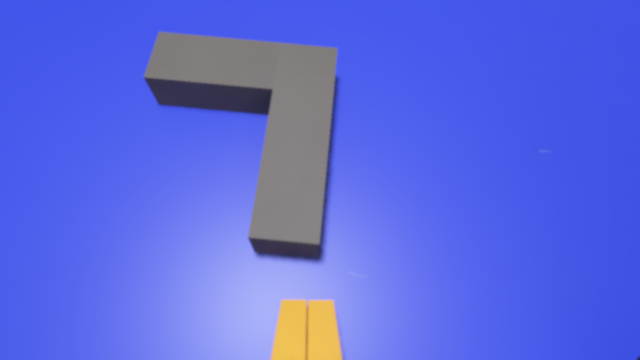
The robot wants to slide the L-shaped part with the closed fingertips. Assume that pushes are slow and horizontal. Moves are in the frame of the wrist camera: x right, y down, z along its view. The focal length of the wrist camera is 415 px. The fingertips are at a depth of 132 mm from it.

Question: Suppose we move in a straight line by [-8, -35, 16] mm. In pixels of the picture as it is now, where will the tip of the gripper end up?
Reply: [286, 200]

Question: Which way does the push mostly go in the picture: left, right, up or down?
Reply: up

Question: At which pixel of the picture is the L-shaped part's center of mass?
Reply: [266, 116]

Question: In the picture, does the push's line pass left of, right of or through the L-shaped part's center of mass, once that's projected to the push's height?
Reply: Through it

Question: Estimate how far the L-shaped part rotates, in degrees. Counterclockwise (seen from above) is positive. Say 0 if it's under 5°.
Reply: 0
